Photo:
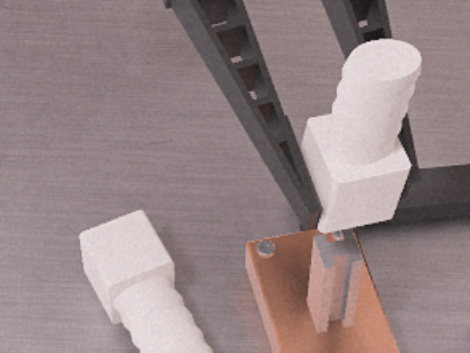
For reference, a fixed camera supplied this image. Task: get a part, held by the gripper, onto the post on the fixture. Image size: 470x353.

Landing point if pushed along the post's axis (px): (337, 244)
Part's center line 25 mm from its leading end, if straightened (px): (350, 141)
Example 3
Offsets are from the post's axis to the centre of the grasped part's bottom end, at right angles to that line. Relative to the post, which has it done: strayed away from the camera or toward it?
away
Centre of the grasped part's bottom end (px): (343, 194)
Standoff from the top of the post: 25.2 mm
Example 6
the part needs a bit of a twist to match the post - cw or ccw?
cw
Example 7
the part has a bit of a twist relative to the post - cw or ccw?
ccw
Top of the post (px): (338, 248)
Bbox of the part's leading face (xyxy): [292, 156, 394, 234]
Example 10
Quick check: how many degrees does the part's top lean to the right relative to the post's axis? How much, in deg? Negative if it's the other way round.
6
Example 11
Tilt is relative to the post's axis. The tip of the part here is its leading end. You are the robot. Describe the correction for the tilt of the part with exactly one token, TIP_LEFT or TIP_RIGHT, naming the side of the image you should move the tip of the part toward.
TIP_RIGHT
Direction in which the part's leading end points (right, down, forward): [-0.15, 0.49, 0.86]
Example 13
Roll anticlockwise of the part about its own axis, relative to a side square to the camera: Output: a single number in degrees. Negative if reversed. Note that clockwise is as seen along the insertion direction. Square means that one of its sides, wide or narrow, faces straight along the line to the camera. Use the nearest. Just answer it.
35
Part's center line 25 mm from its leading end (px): (359, 142)
